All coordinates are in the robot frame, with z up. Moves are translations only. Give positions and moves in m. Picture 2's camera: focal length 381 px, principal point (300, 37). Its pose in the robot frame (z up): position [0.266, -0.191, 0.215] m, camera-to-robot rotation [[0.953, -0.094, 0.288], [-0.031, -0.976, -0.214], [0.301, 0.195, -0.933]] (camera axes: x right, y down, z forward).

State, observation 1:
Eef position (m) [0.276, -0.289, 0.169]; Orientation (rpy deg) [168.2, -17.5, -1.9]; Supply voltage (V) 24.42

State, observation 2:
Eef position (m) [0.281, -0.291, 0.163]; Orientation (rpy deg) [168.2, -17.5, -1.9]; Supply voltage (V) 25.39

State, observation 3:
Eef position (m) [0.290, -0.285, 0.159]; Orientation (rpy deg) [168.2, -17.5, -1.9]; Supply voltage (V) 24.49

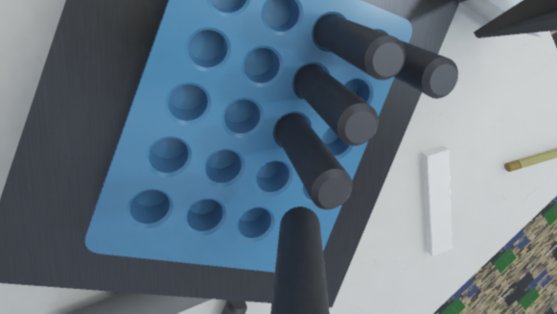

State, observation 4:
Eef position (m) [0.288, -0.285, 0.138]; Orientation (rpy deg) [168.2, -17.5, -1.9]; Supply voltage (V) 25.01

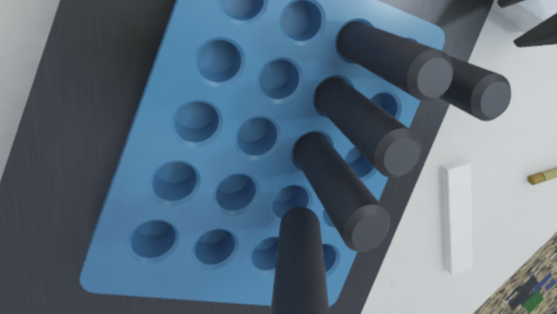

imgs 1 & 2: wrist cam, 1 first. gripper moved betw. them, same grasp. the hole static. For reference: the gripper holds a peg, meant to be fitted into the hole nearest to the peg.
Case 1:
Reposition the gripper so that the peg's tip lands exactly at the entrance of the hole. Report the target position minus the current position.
[0.000, 0.000, -0.013]
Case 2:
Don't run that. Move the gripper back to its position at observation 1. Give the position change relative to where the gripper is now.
[-0.012, -0.004, 0.031]
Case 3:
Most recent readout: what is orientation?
[168.2, -17.5, -1.9]
